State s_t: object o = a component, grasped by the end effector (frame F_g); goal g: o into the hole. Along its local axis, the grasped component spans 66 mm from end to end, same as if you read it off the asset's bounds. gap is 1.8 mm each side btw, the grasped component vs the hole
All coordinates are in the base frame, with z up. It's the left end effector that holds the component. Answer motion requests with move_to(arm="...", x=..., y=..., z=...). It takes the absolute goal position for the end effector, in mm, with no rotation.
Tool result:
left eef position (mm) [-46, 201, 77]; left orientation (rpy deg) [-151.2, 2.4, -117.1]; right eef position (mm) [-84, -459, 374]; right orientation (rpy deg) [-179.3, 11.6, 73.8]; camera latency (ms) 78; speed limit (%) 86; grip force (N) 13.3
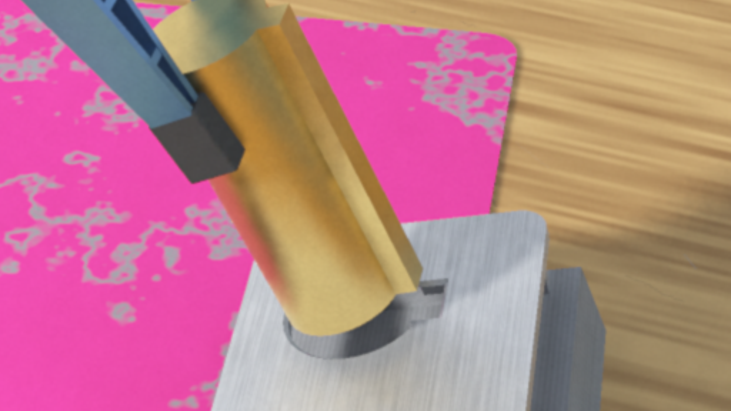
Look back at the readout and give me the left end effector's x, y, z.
[-46, 201, 77]
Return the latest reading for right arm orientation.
[-179.3, 11.6, 73.8]
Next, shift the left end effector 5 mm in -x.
move_to(arm="left", x=-51, y=201, z=77)
